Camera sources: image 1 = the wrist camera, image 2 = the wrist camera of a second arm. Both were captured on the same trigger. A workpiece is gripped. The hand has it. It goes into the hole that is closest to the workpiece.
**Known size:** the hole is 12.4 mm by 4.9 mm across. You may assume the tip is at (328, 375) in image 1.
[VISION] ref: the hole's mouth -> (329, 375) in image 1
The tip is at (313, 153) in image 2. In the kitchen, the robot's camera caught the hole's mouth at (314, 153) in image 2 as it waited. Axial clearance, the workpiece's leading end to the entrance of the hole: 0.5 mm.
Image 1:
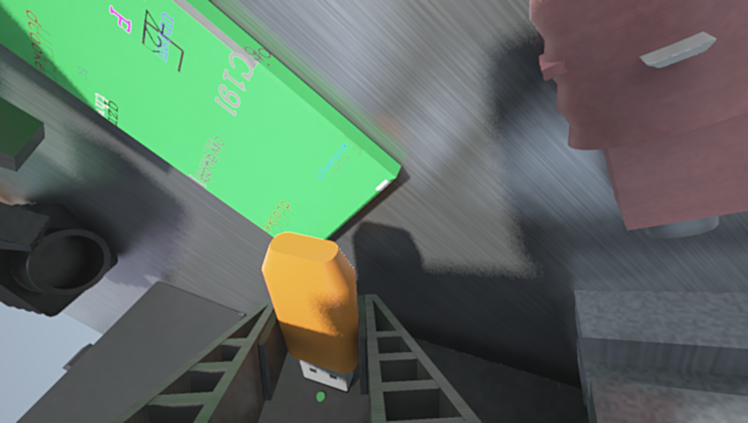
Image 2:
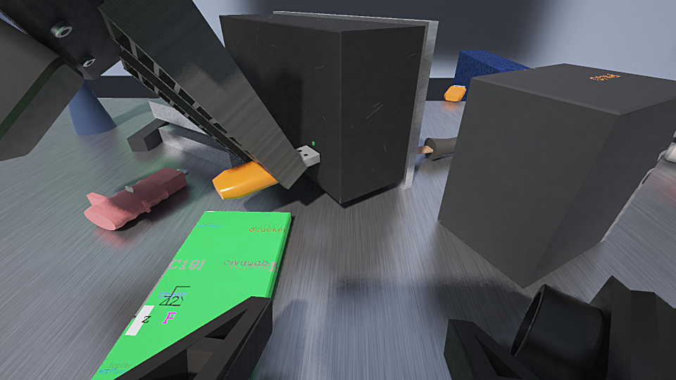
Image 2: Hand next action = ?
Tilt the workpiece's rear end 4 degrees up in the image, pivoting on its tip. Then push it straight in.

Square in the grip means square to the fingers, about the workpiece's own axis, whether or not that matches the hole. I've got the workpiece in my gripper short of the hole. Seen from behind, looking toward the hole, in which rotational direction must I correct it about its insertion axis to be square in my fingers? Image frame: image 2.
Counter-clockwise

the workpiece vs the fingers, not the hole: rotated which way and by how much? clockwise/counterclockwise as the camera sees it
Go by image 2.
clockwise, 21°

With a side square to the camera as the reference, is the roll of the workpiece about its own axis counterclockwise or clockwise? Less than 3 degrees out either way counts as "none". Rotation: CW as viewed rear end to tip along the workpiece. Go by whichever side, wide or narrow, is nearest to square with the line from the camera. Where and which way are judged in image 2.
Clockwise

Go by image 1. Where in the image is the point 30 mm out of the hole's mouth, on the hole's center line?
(317, 315)

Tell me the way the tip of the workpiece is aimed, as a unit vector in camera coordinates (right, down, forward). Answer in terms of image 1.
[0.00, 0.79, 0.62]

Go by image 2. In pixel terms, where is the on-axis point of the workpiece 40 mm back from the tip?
(233, 183)

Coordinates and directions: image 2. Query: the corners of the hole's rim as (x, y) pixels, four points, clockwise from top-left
(307, 144), (320, 153), (321, 162), (308, 153)

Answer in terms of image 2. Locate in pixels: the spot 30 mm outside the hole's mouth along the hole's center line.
(254, 170)

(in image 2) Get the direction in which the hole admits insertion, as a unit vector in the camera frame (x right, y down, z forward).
[0.83, -0.31, 0.47]

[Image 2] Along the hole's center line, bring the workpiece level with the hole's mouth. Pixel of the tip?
(314, 153)

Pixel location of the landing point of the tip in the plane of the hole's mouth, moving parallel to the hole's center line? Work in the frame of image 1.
(329, 376)
